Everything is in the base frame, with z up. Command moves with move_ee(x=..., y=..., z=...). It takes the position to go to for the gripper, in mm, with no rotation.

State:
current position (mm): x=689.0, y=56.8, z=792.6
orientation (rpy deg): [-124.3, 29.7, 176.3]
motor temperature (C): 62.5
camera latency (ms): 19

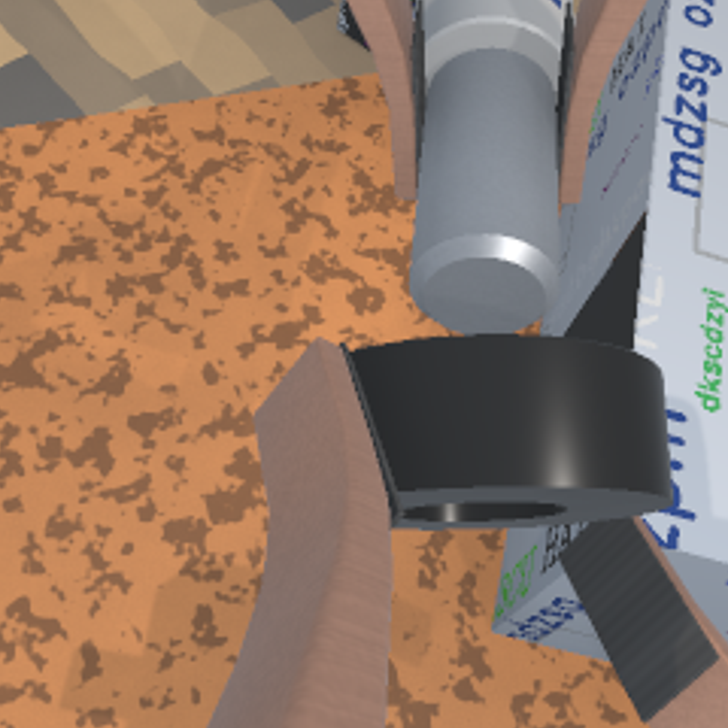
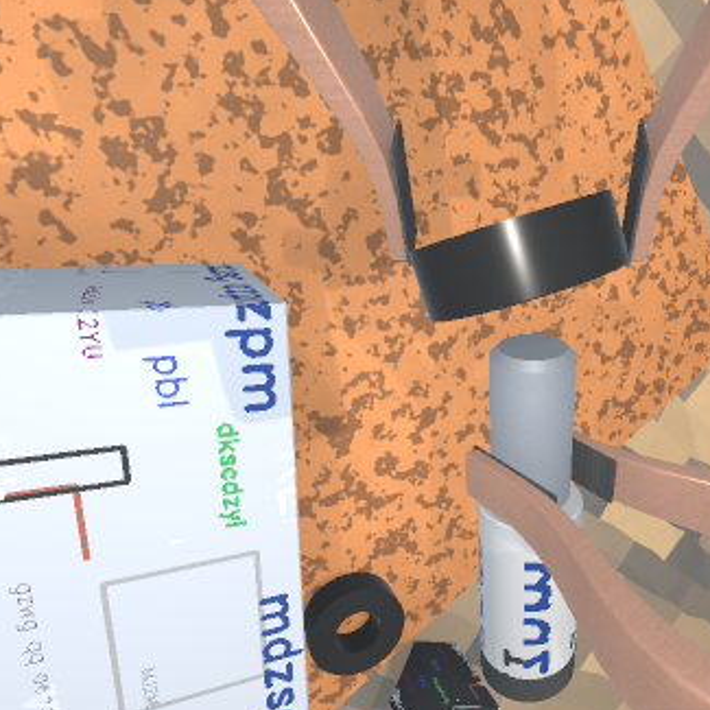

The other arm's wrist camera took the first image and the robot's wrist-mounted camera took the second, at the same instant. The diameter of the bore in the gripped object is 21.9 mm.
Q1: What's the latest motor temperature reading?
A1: 62.5 C
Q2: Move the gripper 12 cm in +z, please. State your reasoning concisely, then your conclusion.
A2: Now at x=689.0, y=56.8, z=792.6
Move by x=0.0, y=0.0, z=120.0
x: 689.0 + 0.0 = 689.0
y: 56.8 + 0.0 = 56.8
z: 792.6 + 120.0 = 912.6
Answer: move_ee(x=689.0, y=56.8, z=912.6)
